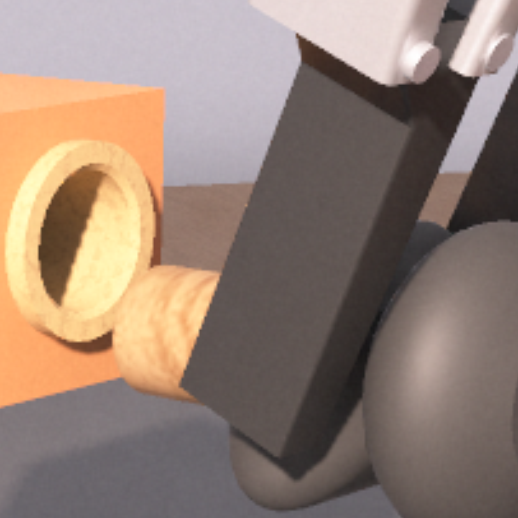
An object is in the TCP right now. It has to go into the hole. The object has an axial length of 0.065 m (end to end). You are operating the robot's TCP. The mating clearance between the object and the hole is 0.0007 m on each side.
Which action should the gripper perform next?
Move the object 11 mm toward the top of the picture and 13 mm nearer to the camera. Then guide it straight in.
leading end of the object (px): (152, 328)
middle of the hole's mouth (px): (90, 241)
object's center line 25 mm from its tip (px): (298, 353)
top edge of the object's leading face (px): (163, 267)
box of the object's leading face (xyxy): [112, 267, 191, 390]
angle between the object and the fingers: 67°
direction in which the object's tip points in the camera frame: [-0.67, -0.16, 0.73]
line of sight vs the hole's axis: 51°
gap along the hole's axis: 3 mm
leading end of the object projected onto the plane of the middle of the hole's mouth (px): (136, 326)
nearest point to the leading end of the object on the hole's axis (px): (106, 244)
